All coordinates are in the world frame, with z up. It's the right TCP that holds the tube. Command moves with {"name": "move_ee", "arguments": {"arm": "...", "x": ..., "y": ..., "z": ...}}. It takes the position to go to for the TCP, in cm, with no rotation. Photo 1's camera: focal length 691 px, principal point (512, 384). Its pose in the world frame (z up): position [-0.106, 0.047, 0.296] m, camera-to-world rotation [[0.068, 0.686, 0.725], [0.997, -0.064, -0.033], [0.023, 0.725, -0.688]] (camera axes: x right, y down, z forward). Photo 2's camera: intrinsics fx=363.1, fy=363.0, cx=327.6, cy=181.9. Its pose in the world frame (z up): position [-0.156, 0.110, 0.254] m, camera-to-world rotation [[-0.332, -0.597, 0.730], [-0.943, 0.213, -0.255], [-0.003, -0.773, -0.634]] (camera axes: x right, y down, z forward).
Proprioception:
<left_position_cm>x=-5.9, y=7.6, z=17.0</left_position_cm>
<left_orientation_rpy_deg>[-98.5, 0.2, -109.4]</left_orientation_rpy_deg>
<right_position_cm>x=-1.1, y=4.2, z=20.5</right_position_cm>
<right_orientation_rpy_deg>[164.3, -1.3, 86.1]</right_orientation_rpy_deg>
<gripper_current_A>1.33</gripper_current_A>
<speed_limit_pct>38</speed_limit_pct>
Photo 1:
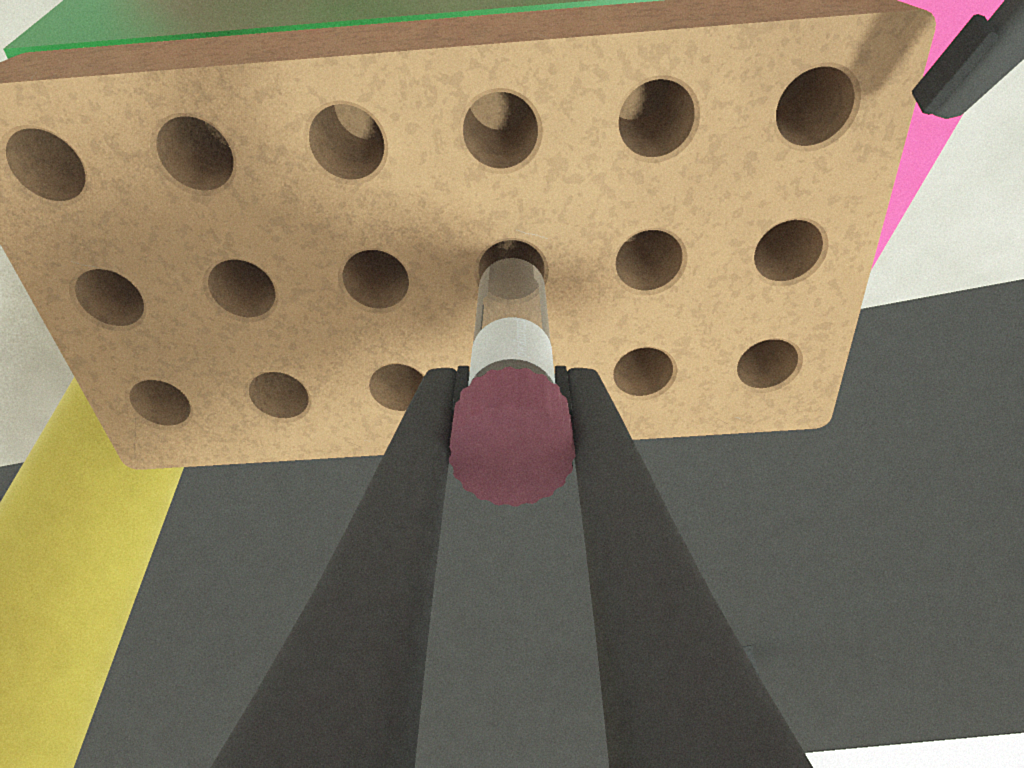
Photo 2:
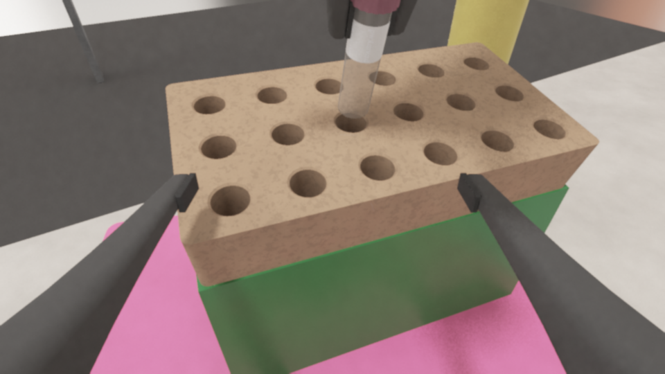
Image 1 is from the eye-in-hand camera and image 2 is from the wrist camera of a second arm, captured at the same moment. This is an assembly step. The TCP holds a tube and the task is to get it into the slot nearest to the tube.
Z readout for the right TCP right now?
20.5 cm
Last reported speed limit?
38%
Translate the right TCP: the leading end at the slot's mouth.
{"name": "move_ee", "arguments": {"arm": "right", "x": -1.0, "y": 4.2, "z": 19.7}}
